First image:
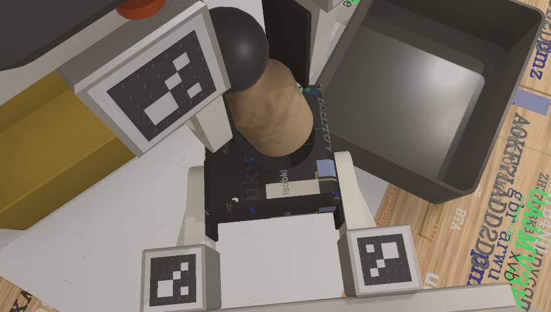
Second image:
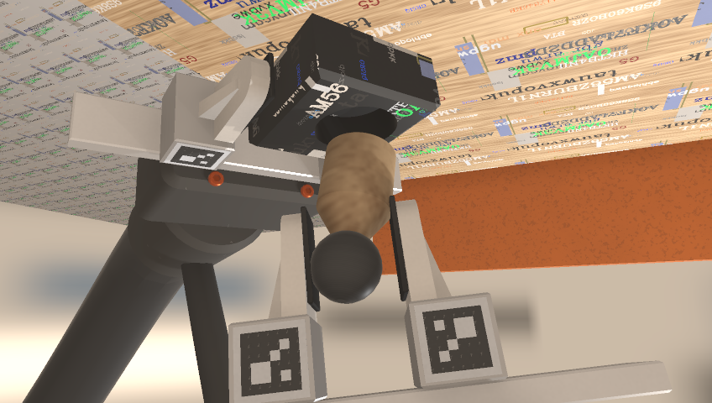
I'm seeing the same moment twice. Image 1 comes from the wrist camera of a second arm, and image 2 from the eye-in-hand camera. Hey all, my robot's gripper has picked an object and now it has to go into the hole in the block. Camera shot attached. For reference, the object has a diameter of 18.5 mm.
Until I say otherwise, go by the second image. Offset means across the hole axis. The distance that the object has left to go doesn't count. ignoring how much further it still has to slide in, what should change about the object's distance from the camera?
make it closer

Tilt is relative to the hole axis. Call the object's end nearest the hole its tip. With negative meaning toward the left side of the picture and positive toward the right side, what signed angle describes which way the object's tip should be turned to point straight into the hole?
-11.9°

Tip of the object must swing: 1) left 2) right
1

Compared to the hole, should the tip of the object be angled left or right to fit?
Left.

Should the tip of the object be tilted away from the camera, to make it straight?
No

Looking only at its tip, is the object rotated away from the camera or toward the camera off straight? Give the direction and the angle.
Away from the camera, 12.4°

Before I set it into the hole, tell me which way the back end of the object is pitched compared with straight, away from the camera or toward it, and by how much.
Toward the camera by 12.4°
